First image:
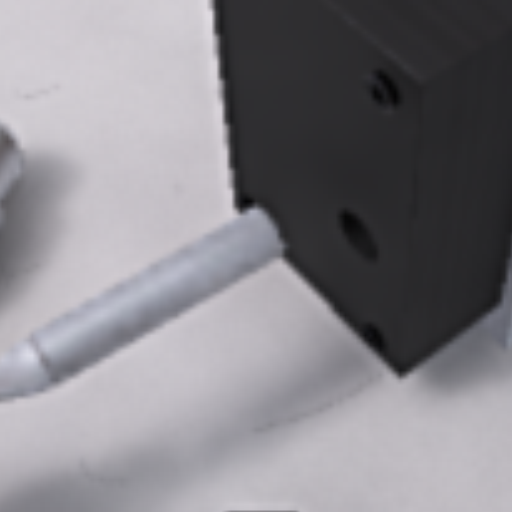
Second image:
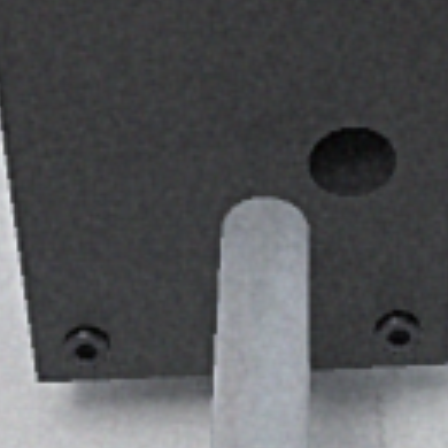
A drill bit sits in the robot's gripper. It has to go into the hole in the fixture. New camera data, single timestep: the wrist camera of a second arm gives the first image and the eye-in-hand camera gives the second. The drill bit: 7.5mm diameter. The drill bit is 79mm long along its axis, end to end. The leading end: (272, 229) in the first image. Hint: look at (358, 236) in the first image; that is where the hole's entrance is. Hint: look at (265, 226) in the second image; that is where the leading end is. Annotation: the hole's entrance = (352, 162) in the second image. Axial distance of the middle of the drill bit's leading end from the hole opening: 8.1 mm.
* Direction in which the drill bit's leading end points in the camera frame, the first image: [0.78, -0.45, 0.43]
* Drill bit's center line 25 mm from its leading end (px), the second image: (260, 432)
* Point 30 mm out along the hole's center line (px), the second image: (383, 397)
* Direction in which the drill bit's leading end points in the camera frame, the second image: [0.05, -0.59, 0.80]
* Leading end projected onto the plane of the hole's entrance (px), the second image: (261, 169)
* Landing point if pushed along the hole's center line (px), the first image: (319, 199)

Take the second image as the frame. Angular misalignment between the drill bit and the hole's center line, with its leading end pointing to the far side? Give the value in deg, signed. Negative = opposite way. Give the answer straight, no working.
1

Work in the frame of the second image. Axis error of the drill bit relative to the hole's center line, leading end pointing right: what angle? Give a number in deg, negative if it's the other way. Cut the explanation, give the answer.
3

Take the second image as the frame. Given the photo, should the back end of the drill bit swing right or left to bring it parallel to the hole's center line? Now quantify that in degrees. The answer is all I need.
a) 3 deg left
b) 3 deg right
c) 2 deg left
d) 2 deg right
b

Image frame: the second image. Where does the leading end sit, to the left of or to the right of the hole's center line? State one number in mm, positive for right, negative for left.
-8.2

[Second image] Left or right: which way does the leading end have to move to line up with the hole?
Right
